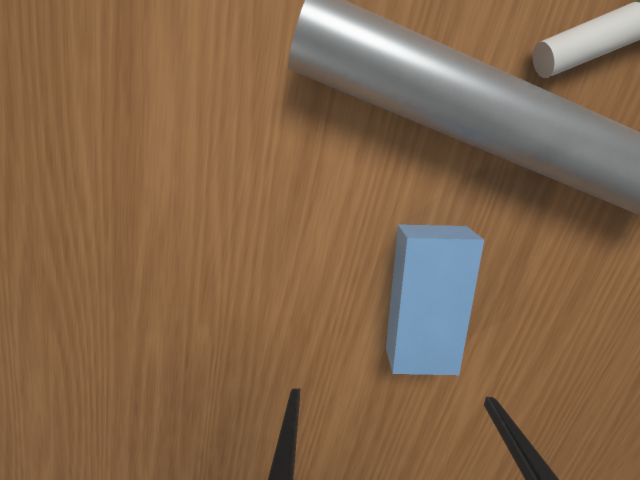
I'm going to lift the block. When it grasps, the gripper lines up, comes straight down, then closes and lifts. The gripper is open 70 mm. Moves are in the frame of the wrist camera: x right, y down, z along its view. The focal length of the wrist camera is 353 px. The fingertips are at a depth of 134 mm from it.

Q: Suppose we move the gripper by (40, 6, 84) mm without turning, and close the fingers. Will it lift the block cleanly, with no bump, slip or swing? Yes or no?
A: Yes

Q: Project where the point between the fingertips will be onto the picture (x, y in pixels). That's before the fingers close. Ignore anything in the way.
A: (429, 345)

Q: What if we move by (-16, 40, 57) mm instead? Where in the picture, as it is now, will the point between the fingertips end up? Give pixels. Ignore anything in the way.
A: (340, 423)

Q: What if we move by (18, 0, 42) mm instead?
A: (411, 359)

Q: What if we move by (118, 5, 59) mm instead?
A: (587, 358)
